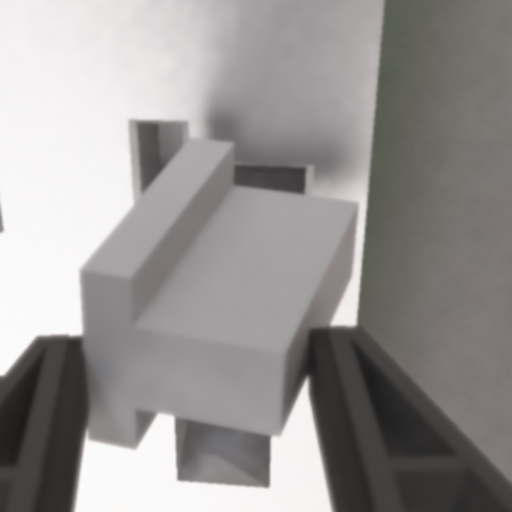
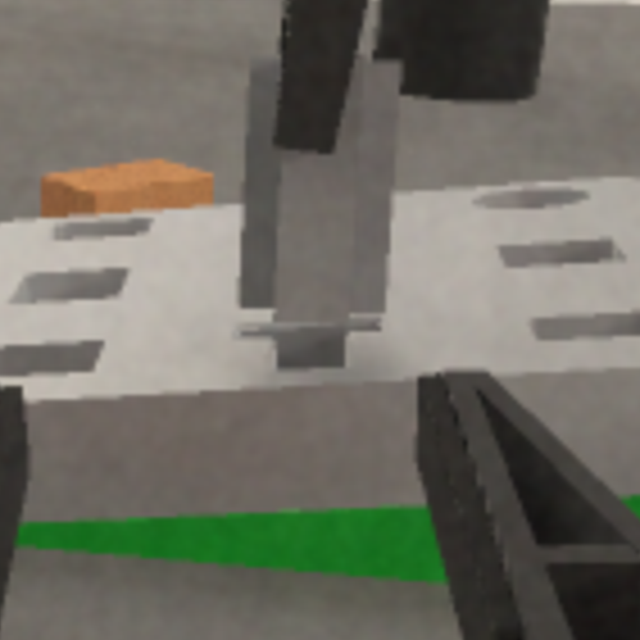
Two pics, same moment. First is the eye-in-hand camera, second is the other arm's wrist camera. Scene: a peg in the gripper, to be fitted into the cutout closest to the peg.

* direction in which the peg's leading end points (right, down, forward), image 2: [-0.03, 0.98, 0.20]
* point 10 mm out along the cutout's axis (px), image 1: [212, 243]
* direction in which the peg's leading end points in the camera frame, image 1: [0.35, -0.53, 0.77]
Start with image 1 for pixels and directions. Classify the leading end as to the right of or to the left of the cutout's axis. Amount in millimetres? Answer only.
7.1 mm right
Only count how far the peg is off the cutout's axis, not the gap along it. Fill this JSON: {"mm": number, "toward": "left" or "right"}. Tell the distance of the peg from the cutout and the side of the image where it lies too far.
{"mm": 7.1, "toward": "right"}
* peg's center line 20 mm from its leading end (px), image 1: [226, 301]
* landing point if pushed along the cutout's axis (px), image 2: [313, 357]
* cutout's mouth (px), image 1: [221, 202]
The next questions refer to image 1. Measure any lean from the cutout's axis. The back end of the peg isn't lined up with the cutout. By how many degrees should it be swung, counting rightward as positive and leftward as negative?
+12°
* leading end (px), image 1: [271, 227]
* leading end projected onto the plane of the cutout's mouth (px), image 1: [275, 200]
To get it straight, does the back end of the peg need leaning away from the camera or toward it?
Away from the camera
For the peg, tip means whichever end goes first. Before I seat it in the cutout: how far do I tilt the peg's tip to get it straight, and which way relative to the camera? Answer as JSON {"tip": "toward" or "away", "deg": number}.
{"tip": "toward", "deg": 5}
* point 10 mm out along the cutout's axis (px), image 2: [305, 279]
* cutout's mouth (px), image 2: [308, 342]
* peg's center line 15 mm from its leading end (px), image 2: [316, 211]
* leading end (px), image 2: [310, 314]
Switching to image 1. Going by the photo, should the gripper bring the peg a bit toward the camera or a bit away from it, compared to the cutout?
A bit away from the camera, 1.7 mm.
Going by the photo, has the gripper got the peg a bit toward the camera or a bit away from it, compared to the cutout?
A bit toward the camera, 1.7 mm.
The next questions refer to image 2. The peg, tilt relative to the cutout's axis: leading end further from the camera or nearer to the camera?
nearer
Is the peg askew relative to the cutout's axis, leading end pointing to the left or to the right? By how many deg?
7° left
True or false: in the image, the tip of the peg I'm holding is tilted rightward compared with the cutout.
False
